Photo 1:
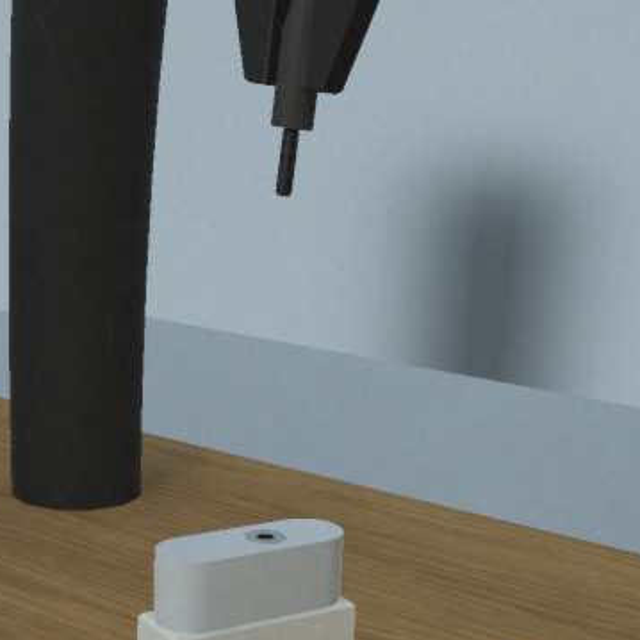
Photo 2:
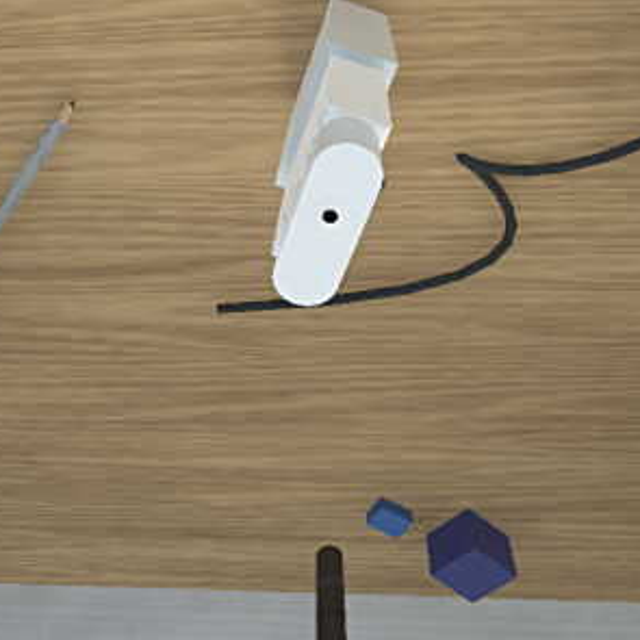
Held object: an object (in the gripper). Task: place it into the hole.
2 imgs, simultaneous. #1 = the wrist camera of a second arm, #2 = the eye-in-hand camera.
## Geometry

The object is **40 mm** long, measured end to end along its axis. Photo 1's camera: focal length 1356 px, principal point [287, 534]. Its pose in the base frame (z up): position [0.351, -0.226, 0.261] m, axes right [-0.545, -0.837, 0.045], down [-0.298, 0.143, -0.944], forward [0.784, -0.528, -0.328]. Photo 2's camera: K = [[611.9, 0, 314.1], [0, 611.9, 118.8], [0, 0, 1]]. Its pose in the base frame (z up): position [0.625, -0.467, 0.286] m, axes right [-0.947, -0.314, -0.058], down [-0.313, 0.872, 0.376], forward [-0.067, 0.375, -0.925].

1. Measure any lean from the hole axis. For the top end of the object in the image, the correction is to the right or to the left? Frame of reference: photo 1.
left

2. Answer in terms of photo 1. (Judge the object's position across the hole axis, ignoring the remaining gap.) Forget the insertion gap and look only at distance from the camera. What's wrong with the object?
Too close to the camera.

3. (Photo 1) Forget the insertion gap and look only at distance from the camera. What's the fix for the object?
Move it away from the camera.
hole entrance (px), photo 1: [265, 536]
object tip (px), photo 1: [283, 195]
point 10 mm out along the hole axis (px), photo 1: [267, 496]
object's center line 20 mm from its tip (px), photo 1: [295, 98]
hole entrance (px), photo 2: [330, 216]
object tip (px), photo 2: [329, 551]
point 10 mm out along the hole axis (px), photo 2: [328, 239]
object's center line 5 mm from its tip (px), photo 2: [330, 592]
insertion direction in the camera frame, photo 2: [0.06, -0.38, 0.92]
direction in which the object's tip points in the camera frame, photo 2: [0.00, -0.32, 0.95]
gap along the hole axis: 78.7 mm
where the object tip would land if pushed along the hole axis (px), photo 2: [340, 224]
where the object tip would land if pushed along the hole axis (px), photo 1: [268, 541]

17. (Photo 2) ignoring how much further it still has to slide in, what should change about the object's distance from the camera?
make it closer

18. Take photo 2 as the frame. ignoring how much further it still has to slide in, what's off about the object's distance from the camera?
it's too far
